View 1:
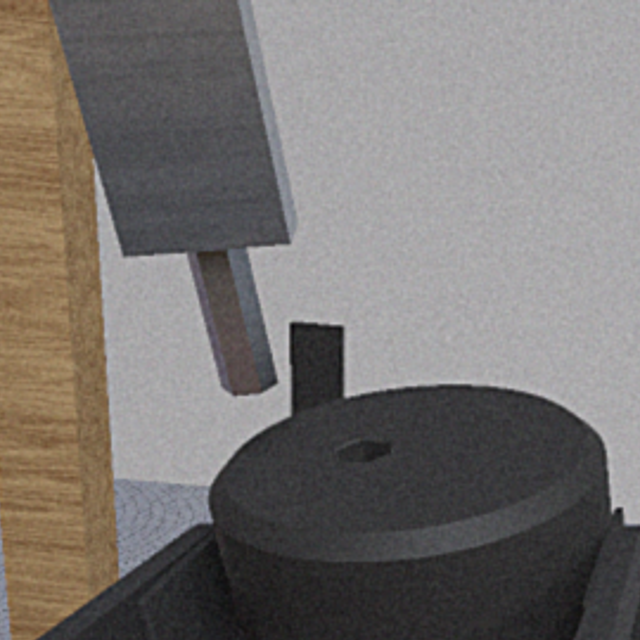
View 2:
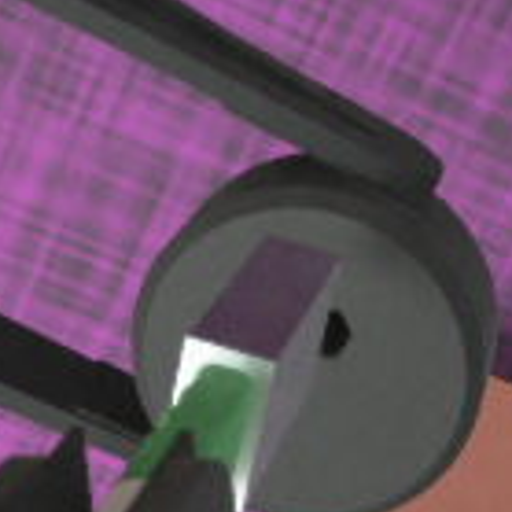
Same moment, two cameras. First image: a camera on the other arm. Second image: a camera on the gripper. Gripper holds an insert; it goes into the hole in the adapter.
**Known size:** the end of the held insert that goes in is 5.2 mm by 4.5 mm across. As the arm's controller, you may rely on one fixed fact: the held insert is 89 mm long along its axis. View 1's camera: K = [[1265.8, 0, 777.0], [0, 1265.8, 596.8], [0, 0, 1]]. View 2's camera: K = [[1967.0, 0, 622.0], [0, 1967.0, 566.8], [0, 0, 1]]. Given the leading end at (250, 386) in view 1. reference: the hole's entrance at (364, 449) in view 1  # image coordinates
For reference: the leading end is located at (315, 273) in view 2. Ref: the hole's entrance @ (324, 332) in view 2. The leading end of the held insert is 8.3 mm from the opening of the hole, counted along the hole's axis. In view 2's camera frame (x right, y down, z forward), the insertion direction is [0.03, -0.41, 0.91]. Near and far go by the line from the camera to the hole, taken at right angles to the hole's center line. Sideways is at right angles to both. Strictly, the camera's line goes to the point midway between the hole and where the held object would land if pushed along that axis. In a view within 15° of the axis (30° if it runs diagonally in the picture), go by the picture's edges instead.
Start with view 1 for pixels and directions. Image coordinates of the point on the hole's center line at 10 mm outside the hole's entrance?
(345, 355)

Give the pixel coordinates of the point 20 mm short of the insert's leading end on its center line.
(196, 171)

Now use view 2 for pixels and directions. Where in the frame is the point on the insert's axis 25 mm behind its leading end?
(266, 347)

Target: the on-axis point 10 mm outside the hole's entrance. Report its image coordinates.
(308, 362)

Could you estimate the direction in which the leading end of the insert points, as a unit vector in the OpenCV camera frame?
[0.03, -0.41, 0.91]

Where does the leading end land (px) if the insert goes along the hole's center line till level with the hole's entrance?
(328, 251)

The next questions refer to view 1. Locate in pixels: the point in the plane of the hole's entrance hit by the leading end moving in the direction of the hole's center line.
(269, 465)

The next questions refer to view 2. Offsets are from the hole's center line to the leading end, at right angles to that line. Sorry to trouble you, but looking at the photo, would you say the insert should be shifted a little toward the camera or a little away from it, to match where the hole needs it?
away

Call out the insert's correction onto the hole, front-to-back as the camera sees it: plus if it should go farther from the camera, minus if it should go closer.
+8.2 mm

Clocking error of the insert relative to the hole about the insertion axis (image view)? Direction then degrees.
CCW 21 deg

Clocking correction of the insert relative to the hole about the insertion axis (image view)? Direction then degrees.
CW 21 deg
